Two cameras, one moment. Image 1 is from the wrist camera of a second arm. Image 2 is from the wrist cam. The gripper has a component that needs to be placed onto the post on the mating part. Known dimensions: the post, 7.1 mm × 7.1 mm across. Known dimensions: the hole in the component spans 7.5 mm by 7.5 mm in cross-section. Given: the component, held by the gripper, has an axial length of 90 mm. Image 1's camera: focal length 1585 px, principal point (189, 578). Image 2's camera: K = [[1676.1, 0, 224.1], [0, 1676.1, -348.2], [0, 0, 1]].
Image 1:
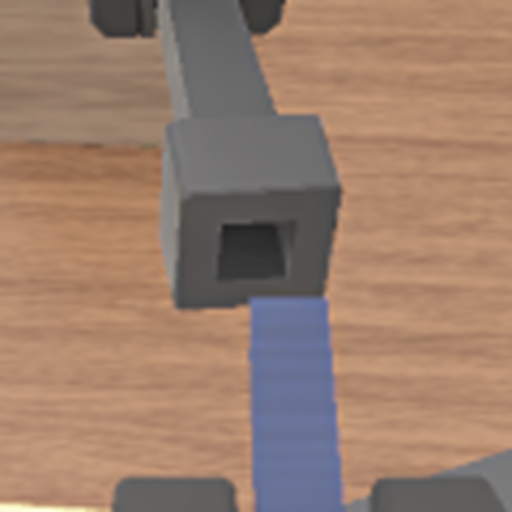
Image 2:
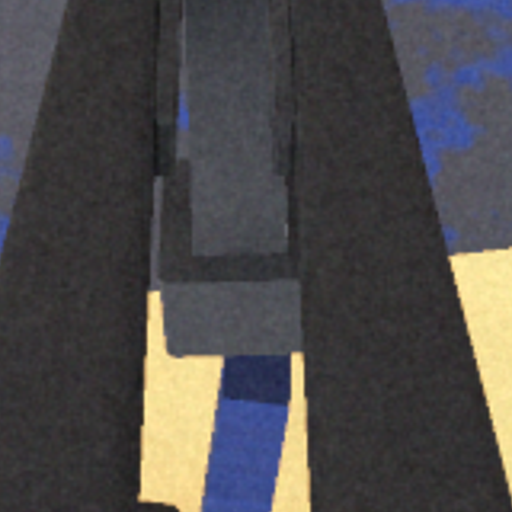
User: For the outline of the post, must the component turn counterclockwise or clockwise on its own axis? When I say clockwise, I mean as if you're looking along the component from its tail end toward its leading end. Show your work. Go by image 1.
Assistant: Across its leading end, its midline runs from (176, 256) to (334, 246)
Matched to the post, that would run from (176, 259) to (334, 243)
So it's rolled about 3° counterclockwise
So: clockwise

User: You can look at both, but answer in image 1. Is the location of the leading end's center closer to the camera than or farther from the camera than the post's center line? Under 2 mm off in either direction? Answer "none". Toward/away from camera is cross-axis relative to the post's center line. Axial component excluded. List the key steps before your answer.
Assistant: Image 1: leading end at (256, 251), post at (287, 326)
Image 2: leading end at (244, 291), post at (257, 373)
Let g be the gap along the axis, d the offset away from image 1's camera, and s the offset to the right in image 1
s ≈ -2.6 mm
In image 1 it looks 7.5 mm out along the axis: 0.68 g - 0.74 d - 0.01 s = 7.5
In image 2 it looks 7.4 mm out along the axis: 0.65 g + 0.76 d + 0.02 s = 7.4
Solving: g = 11.2 mm, d = 0.2 mm
So: none

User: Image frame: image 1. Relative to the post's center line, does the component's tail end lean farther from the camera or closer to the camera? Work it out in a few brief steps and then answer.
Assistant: Leading end at (256, 251)
30 mm back along its center line: (208, 64)
If it were straight, that would be at (249, 75)
The difference has a component of 15.7 px closer to the camera
At about 7.9 px/mm, that's 15.7 / 7.9 = 2.0 mm
Its tail end leans asin(2.0 / 30) = 4° that way, so its leading end points farther from the camera
So: closer

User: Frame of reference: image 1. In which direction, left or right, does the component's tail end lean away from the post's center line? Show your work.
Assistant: Leading end at (256, 251)
30 mm back along its center line: (208, 64)
If it were straight, that would be at (249, 75)
The difference has a component of 39.2 px left
At about 9.11 px/mm, that's 39.2 / 9.11 = 4.3 mm
Its tail end leans asin(4.3 / 30) = 8° that way, so its leading end points right
So: left

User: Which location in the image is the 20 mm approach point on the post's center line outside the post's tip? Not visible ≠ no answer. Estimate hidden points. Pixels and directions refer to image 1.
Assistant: (279, 193)

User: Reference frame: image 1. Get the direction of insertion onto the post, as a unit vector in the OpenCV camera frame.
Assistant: [0.00, 0.78, -0.62]

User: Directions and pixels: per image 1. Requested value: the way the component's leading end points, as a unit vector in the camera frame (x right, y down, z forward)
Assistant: [0.15, 0.81, -0.57]

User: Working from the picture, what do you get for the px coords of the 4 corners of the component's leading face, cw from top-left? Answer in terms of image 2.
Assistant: (169, 232), (318, 227), (325, 355), (164, 360)

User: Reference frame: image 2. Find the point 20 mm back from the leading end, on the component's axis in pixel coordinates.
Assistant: (236, 149)

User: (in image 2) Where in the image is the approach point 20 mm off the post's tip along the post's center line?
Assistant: (280, 233)

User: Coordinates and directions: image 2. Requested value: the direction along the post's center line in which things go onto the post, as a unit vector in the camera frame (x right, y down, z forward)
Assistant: [-0.11, 0.89, 0.45]

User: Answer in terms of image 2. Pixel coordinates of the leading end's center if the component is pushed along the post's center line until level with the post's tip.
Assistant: (232, 368)

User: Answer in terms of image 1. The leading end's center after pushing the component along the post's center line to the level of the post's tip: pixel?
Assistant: (259, 329)
